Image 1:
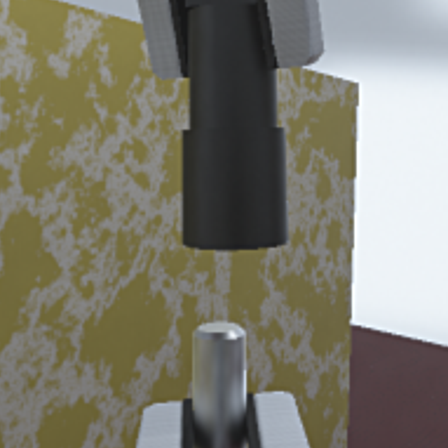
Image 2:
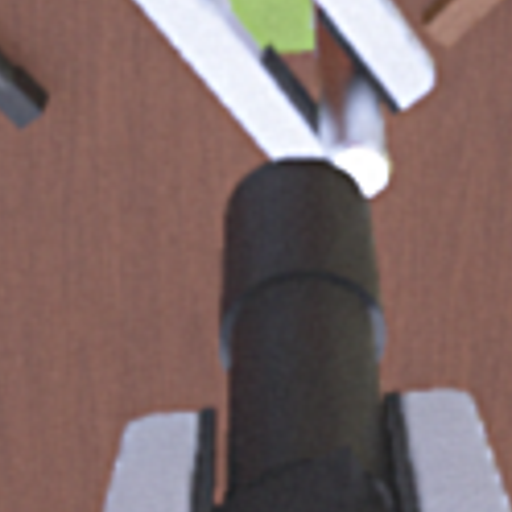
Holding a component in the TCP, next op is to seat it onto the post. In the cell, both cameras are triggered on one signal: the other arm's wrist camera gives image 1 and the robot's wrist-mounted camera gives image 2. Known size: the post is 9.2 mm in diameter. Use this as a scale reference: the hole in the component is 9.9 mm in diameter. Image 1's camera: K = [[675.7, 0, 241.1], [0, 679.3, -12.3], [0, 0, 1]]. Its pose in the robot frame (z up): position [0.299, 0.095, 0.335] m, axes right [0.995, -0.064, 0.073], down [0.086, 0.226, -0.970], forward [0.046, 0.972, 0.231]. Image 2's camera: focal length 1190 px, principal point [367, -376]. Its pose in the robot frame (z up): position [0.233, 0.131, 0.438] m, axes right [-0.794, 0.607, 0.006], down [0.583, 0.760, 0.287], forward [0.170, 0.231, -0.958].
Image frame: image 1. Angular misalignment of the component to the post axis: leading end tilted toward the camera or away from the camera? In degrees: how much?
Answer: 0.0 deg
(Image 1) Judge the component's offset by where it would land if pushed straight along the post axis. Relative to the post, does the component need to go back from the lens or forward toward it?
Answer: Back from the lens, 10.2 mm.
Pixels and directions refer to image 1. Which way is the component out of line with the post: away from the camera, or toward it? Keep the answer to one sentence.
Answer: It is out of line toward the camera.
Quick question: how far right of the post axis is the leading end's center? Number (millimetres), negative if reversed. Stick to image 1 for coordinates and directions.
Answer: 3.1
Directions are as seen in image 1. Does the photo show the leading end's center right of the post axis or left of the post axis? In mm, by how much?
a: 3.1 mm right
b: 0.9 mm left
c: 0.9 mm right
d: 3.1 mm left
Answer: a
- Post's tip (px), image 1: [218, 327]
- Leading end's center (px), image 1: [235, 243]
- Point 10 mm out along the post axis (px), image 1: [218, 266]
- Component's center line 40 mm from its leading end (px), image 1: [231, 6]
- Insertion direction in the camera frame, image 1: [0.02, 0.97, -0.23]
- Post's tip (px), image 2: [357, 173]
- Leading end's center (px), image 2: [297, 216]
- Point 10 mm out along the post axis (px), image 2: [363, 227]
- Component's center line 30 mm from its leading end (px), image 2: [306, 438]
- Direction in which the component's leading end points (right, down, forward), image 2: [-0.09, -0.24, 0.97]
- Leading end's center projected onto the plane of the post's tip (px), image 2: [294, 135]
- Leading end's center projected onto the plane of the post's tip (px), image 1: [237, 342]
